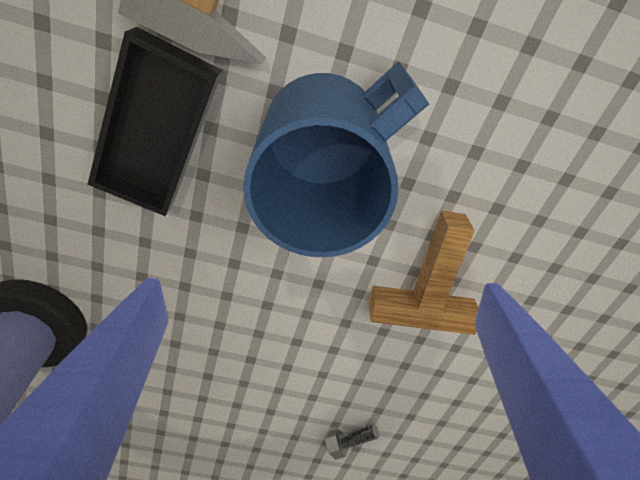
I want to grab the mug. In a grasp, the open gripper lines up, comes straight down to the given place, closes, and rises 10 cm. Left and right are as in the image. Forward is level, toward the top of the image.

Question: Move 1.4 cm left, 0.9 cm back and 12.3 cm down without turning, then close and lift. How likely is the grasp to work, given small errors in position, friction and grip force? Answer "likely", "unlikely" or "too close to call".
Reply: unlikely

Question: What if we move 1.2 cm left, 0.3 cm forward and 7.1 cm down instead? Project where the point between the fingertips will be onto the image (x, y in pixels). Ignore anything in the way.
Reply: (295, 190)

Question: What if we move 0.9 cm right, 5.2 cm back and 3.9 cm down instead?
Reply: (342, 332)

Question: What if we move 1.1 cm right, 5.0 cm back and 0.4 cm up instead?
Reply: (351, 414)

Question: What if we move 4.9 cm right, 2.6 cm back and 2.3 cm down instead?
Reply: (450, 315)
